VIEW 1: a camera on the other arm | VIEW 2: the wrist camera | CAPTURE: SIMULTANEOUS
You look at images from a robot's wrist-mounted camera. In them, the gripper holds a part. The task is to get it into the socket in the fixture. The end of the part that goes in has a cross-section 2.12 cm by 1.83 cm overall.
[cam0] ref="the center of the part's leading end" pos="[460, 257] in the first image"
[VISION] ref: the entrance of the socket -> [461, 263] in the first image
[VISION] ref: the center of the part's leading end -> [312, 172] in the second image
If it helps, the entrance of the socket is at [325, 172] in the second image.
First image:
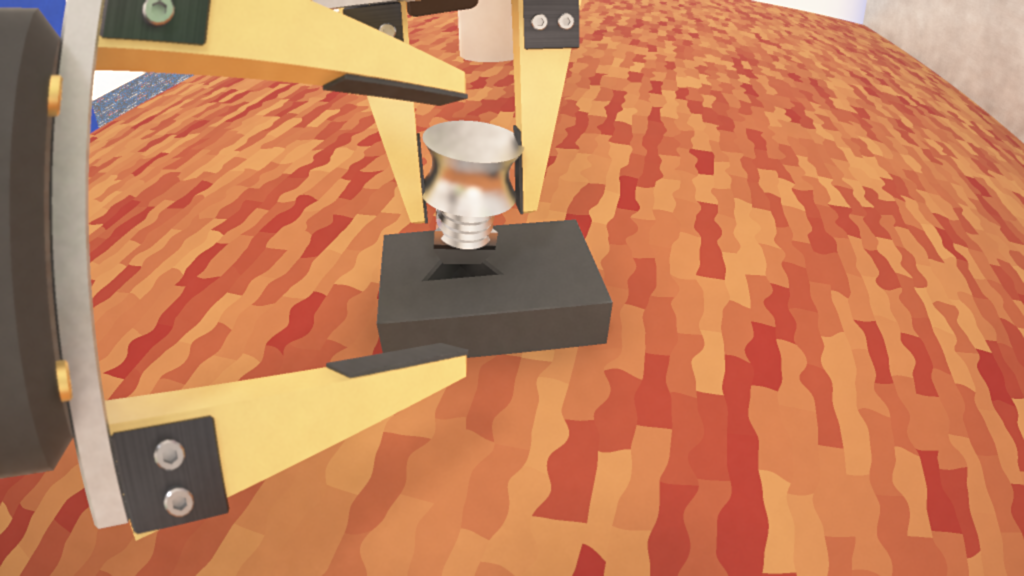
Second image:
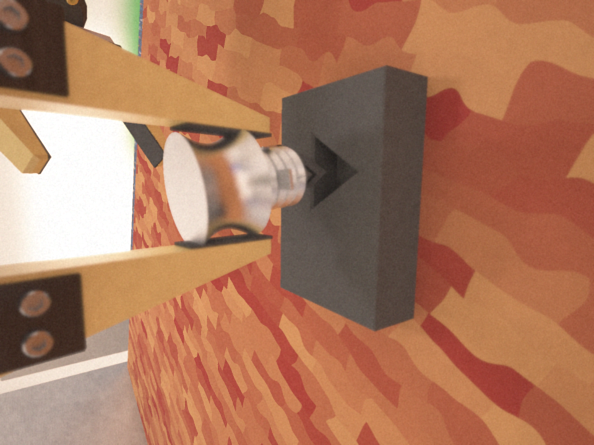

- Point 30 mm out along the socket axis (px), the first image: [456, 191]
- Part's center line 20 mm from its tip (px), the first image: [466, 209]
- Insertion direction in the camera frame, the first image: [0.01, 0.79, 0.61]
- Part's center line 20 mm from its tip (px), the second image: [262, 180]
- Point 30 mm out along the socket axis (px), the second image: [248, 170]
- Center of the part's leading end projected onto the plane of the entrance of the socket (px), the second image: [321, 172]
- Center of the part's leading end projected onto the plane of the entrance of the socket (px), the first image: [461, 267]
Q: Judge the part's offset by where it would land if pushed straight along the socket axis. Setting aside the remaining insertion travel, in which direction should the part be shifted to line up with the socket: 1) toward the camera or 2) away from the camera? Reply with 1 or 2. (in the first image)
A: 2
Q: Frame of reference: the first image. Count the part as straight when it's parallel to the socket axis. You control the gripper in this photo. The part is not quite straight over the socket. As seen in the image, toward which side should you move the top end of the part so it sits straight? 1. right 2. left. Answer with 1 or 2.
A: 2
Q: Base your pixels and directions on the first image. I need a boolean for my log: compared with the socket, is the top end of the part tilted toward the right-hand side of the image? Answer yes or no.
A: yes
